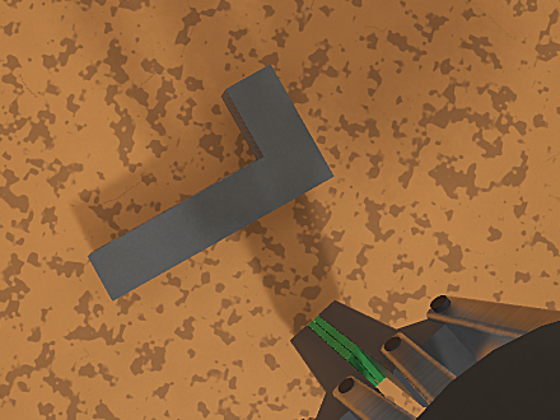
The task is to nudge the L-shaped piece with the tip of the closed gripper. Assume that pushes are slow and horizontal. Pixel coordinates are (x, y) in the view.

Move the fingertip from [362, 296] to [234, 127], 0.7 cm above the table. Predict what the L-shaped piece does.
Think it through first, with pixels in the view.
In the view, it goes mostly up.
The center of mass is at [221, 191].
The push's line passes right of the center of mass.
Pushing up, right of the center of mass, turns it counterclockwise.
Answer: It slides, and turns counterclockwise by about 40° (seen from above).
